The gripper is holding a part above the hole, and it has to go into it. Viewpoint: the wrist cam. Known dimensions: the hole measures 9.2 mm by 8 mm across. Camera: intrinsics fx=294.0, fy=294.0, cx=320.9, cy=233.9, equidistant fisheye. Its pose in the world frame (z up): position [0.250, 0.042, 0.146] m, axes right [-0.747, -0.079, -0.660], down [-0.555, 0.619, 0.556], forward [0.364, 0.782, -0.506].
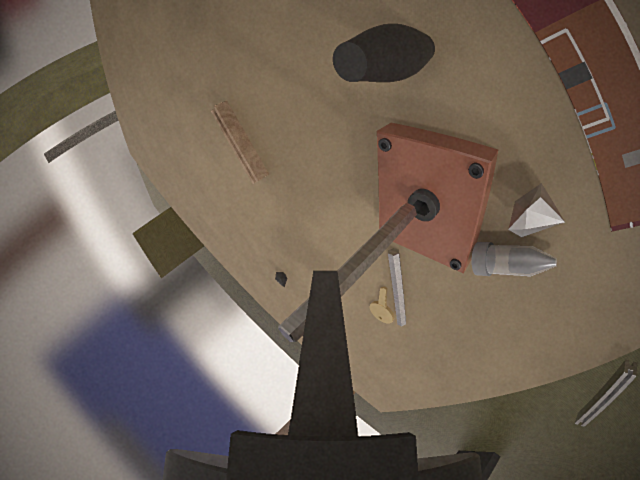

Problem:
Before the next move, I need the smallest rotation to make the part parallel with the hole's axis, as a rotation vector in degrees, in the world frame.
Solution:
[0, 0, 0]

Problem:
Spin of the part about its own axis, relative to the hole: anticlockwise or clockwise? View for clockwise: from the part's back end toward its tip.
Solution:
Clockwise

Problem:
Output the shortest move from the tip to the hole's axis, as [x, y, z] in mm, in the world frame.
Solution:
[-3.4, 0.6, 0.0]

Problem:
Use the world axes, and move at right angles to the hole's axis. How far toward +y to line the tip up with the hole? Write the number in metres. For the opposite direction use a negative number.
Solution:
0.0006

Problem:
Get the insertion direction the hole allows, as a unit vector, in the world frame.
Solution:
[0.00, 0.00, -1.00]

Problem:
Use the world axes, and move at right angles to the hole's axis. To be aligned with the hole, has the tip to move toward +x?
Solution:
No

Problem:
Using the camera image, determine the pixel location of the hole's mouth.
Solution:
(421, 208)

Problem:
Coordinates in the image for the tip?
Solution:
(409, 209)

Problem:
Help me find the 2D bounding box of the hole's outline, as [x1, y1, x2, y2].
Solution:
[413, 200, 429, 215]

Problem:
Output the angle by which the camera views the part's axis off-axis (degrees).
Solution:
44 degrees

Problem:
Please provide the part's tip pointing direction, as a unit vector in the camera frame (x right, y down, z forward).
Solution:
[0.66, -0.56, 0.51]

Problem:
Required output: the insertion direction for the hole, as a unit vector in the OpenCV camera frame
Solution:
[0.66, -0.56, 0.51]

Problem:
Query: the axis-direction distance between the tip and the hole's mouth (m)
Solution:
0.0062 m

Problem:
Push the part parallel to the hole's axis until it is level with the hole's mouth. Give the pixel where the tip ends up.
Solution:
(415, 203)
